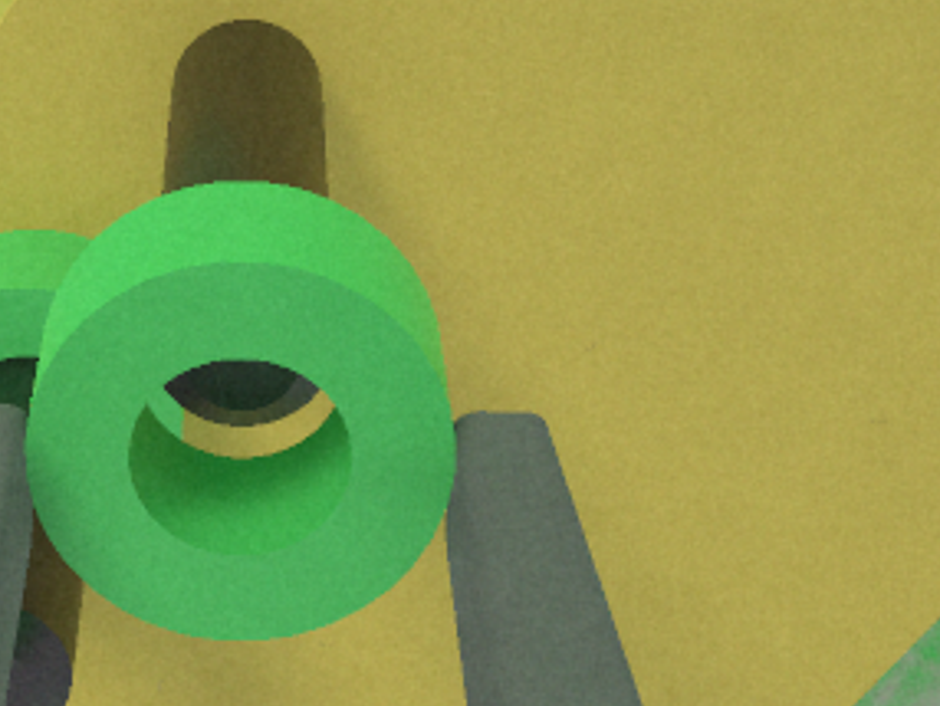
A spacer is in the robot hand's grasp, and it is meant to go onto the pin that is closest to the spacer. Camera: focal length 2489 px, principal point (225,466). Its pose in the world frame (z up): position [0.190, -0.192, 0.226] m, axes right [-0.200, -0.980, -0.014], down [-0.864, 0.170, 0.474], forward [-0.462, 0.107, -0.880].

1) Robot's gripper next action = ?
It's lined up and straight, so guide it straight on.

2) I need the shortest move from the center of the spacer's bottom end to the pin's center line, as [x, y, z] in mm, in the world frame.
[-0.1, 0.0, 0.0]

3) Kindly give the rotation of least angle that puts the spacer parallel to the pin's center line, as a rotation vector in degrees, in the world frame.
[0, 0, 0]

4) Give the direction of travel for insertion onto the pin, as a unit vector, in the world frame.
[0.00, 0.00, -1.00]

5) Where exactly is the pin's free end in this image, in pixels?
(242,358)

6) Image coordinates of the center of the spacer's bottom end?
(241,366)

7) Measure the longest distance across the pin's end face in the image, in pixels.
117

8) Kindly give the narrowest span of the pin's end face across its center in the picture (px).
105

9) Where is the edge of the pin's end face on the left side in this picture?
(183,357)

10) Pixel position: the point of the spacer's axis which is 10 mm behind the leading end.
(240,453)

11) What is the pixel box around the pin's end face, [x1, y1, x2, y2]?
[183, 305, 300, 411]

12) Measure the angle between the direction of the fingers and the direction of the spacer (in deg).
0

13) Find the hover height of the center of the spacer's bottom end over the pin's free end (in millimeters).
1.1

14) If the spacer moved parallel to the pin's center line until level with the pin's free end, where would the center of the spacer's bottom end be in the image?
(241,357)

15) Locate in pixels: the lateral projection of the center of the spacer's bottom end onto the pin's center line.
(241,367)
